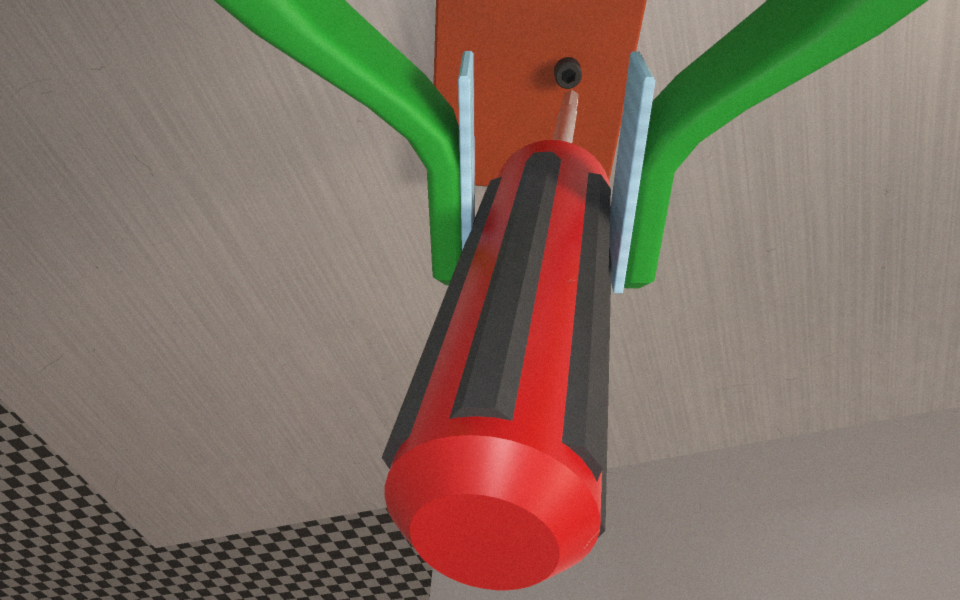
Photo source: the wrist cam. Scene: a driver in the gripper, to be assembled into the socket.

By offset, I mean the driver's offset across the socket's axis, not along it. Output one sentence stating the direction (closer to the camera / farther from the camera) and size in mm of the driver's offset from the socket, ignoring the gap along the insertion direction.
The driver is 2.0 mm closer to the camera.
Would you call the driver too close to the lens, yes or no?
Yes
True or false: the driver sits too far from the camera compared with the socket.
False
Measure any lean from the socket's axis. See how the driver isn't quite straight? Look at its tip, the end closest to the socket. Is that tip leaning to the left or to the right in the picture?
Right
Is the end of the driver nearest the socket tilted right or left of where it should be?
right
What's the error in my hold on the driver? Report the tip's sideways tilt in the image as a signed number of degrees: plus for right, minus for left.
7°
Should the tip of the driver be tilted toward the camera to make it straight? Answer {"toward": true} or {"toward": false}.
{"toward": true}
